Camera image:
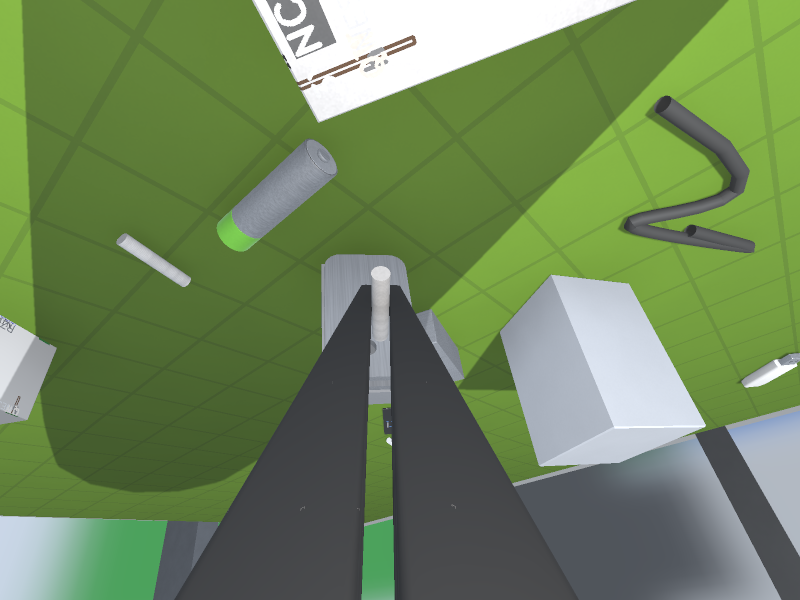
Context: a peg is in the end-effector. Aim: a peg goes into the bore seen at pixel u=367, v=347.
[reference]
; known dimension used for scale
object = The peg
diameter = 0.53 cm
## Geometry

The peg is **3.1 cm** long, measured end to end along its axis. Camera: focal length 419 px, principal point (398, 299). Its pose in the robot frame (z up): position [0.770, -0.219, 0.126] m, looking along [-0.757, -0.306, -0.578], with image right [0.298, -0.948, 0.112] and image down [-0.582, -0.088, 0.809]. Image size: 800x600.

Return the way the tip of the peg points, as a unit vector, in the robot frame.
[-0.97, -0.26, 0.03]
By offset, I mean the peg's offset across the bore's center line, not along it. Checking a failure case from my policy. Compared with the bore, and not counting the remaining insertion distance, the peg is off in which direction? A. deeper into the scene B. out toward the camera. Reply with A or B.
B
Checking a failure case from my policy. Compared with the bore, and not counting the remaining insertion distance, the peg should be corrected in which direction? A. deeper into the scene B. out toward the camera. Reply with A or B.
A
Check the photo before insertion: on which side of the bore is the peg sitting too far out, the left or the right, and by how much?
The right, 3.4 mm
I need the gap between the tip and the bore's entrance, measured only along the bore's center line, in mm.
16.1
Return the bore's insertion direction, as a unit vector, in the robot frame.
[-0.99, -0.15, 0.00]
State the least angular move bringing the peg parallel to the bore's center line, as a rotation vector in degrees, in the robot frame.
[0, -1, -6]
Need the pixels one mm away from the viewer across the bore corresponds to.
2.4
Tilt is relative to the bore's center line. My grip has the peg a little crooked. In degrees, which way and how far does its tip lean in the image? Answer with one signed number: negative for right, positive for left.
-6°
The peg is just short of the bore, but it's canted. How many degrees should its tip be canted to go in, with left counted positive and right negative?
+6°
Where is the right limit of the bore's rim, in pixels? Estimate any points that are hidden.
(376, 348)
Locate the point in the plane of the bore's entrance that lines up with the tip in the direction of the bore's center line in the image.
(375, 357)
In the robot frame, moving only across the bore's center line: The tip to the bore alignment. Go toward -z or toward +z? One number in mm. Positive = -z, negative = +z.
4.5
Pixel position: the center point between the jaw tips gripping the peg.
(380, 292)
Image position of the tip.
(380, 334)
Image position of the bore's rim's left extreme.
(358, 345)
